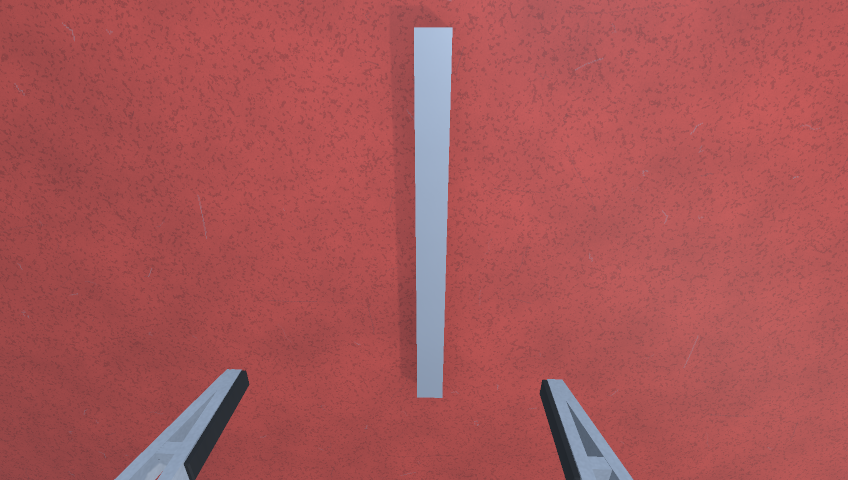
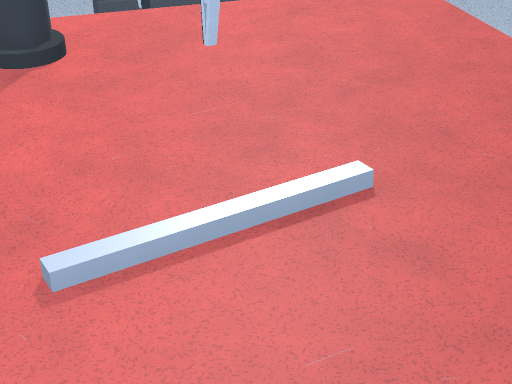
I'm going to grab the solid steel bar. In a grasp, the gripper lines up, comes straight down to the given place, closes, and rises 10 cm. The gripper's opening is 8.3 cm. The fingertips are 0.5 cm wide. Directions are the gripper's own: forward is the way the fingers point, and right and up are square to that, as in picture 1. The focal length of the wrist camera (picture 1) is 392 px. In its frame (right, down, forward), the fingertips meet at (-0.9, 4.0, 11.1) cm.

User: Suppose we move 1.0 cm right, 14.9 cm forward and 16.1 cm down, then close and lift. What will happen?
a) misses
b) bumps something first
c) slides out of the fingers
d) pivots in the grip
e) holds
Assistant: a
